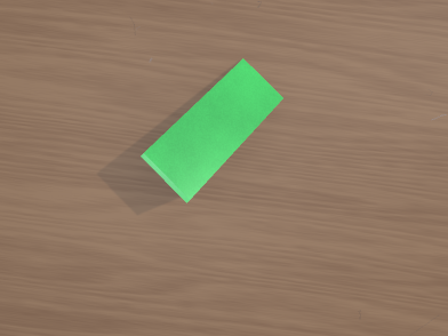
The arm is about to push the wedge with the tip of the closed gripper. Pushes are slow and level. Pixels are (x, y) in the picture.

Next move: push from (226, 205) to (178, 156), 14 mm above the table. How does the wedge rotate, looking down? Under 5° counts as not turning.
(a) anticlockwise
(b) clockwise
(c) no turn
b
